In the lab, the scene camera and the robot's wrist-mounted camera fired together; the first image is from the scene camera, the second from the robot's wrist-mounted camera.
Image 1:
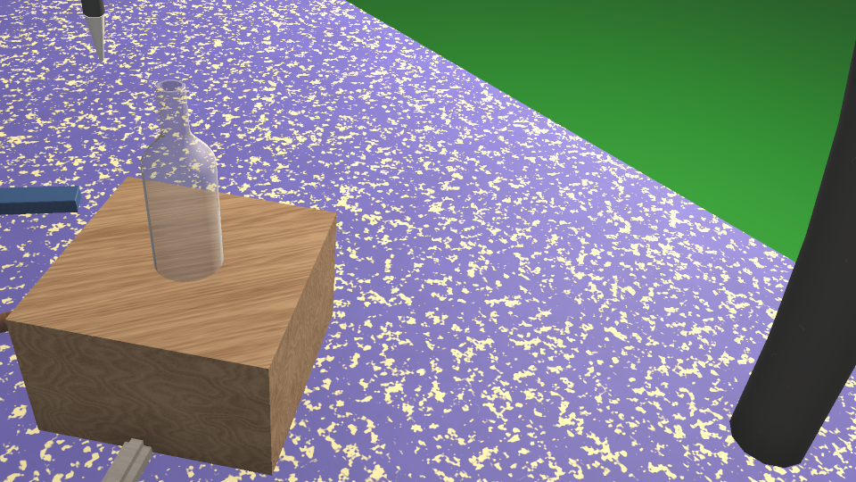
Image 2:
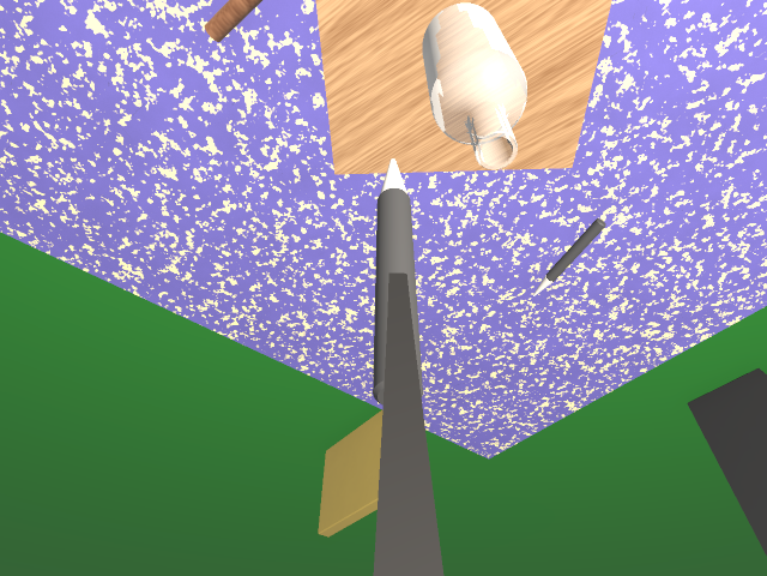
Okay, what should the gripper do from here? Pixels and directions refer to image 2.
Shift the held dispenser 38.2 mm right and 9.5 mm to the far side. Then push it straight in.
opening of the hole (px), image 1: [170, 85]
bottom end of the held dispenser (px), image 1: [101, 60]
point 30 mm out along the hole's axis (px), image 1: [165, 34]
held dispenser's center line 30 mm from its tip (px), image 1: [93, 8]
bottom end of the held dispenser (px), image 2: [392, 161]
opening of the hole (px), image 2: [496, 151]
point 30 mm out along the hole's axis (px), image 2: [511, 194]
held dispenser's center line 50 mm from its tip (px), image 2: [394, 243]
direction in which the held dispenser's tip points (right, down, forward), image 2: [0.00, -0.67, 0.74]
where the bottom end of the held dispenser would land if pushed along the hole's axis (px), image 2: [392, 151]
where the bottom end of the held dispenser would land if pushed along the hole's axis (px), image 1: [103, 73]
